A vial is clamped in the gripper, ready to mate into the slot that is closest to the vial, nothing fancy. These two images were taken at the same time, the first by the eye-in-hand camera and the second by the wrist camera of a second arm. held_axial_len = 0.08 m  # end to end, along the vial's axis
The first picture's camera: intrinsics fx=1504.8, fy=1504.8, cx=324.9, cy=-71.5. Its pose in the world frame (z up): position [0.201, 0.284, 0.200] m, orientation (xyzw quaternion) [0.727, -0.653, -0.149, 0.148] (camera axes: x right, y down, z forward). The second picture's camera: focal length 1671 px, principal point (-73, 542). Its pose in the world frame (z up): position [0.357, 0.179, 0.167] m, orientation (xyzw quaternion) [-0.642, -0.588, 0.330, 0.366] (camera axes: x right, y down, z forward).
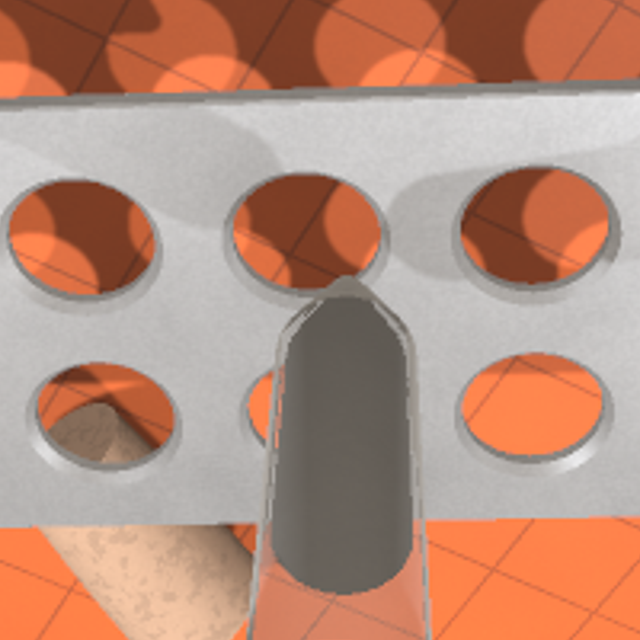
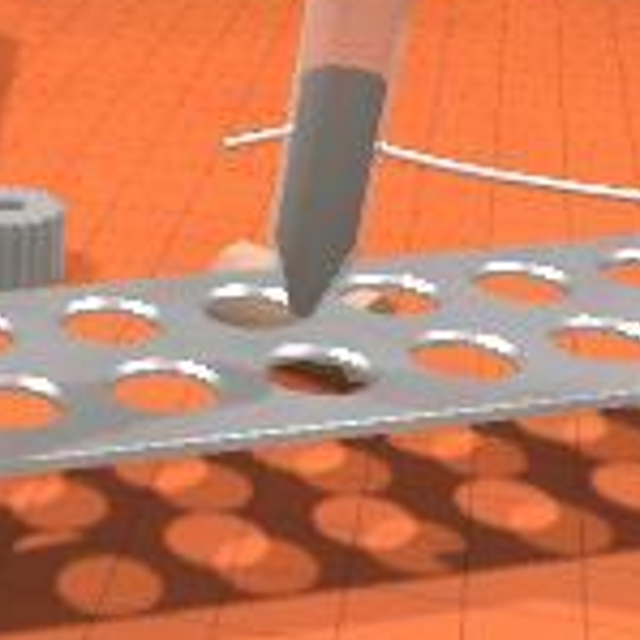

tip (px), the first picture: (347, 289)
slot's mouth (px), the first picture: (306, 242)
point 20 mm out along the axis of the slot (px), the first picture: (300, 342)
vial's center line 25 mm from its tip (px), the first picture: (344, 413)
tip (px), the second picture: (300, 316)
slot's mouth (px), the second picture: (318, 369)
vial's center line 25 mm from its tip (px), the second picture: (324, 189)
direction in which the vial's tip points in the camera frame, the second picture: [-0.03, 0.80, 0.60]
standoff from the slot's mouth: 11.6 mm
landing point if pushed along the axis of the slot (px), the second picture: (292, 374)
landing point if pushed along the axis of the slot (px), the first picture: (348, 234)

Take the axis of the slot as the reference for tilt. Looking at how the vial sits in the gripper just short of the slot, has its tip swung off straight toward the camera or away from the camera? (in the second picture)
Its tip has swung 5.6° away from the camera.

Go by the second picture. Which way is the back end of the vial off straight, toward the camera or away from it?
Toward the camera, by 5.6°.

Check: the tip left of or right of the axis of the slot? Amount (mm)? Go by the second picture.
4.4 mm left

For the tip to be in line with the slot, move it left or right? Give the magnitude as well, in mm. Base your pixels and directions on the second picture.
4.4 mm right

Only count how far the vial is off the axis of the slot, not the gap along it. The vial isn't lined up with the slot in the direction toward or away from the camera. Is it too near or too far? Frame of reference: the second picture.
Too near

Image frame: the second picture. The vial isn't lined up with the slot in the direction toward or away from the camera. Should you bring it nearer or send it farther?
Farther

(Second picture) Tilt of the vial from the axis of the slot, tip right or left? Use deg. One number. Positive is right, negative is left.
-2.9

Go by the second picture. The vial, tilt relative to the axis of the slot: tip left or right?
left
